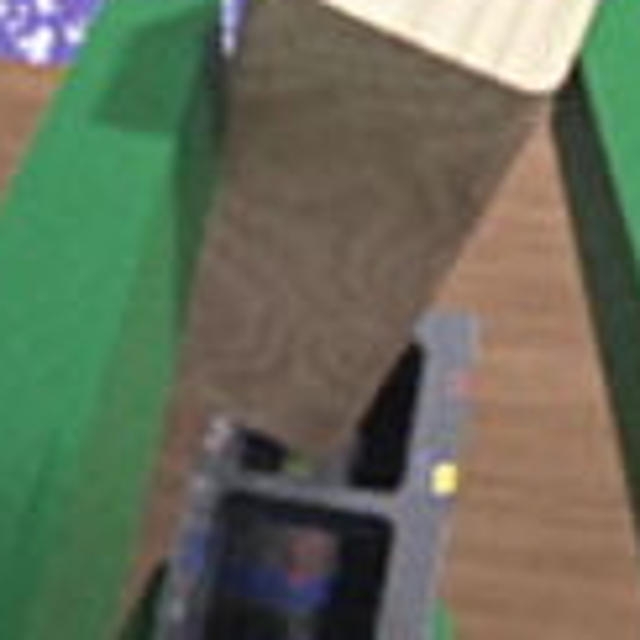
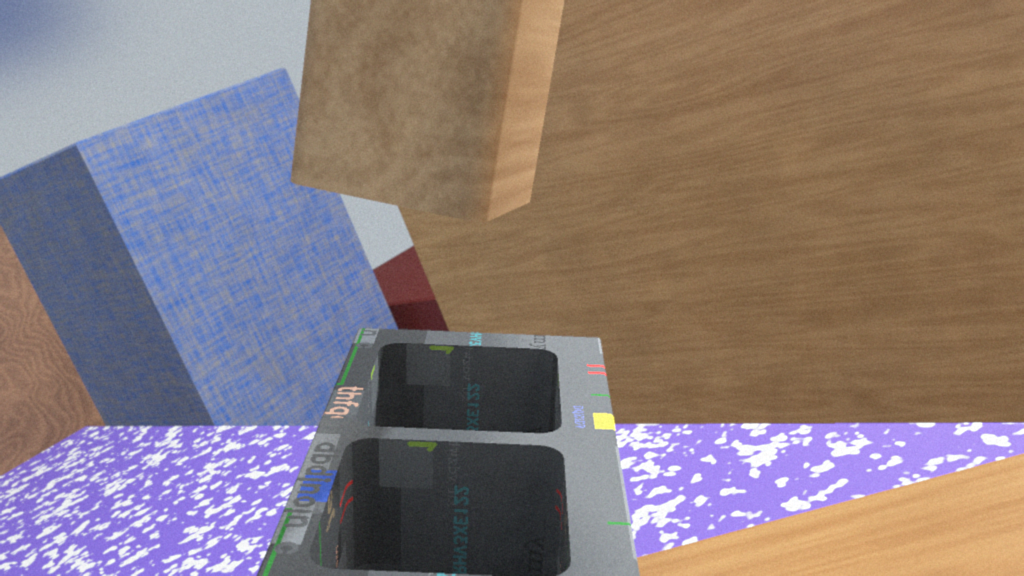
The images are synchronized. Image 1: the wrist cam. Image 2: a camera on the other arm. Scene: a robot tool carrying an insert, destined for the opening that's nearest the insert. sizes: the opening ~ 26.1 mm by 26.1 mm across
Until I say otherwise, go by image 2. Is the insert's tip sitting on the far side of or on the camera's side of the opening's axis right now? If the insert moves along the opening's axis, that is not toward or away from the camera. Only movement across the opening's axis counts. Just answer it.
Far side
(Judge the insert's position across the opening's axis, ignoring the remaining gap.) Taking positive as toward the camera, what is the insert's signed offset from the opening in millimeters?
-1 mm
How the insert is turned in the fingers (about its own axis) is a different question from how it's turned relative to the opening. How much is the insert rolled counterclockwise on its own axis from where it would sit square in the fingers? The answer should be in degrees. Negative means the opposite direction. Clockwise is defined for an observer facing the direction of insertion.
-23
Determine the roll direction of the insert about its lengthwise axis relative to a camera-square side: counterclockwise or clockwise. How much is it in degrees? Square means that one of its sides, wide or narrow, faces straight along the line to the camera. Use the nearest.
Clockwise, 19 degrees
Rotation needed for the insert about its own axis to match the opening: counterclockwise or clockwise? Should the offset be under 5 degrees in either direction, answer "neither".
Counterclockwise
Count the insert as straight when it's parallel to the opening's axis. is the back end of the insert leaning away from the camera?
yes
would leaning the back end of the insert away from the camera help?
no
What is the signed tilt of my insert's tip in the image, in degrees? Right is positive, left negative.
-8°
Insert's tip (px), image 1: (284, 349)
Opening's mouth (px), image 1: (329, 404)
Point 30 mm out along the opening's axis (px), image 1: (332, 358)
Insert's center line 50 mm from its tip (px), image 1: (347, 196)
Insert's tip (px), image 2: (417, 191)
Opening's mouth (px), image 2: (464, 384)
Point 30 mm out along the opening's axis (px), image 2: (469, 168)
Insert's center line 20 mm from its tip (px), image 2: (440, 32)
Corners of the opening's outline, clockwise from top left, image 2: (381, 342), (557, 349), (562, 434), (352, 425)
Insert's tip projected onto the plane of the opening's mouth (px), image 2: (416, 379)
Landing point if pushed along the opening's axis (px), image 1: (286, 390)
